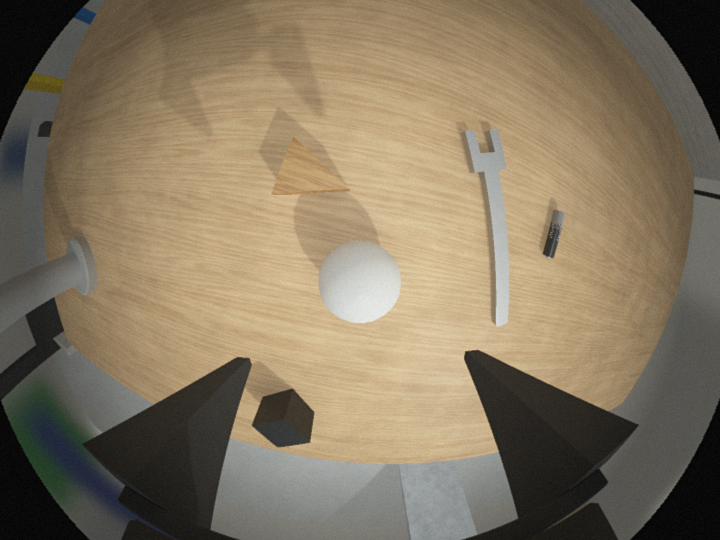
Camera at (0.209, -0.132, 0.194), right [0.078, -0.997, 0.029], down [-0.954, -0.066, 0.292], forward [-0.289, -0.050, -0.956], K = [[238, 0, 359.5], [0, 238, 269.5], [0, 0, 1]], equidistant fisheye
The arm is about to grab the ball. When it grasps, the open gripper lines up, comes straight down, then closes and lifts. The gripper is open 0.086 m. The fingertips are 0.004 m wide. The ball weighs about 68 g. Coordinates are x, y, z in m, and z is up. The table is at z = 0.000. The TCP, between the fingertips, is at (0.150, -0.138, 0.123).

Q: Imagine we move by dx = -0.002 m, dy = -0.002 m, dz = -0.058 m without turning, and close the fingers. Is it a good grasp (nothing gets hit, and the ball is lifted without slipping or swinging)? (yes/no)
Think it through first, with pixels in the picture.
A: Open fingertips: (288, 306) and (428, 301)
Their height above the table: 0.065 m
Way in: clear.
Between the pads: nothing. They close 0.005 m short of it.
Answer: no

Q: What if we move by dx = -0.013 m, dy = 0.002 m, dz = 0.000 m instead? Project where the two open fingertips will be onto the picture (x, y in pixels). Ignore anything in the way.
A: (252, 383) and (452, 378)

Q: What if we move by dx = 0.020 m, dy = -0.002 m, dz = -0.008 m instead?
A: (255, 310) and (473, 302)

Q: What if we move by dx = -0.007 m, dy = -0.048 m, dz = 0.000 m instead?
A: (369, 385) and (538, 357)

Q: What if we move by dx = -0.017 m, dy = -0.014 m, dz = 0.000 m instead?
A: (287, 394) and (480, 381)

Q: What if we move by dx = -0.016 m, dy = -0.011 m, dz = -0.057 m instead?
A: (302, 327) and (437, 322)

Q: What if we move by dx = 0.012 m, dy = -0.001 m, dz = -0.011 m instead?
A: (257, 322) and (463, 315)

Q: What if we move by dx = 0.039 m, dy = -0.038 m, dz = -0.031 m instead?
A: (351, 252) and (516, 250)
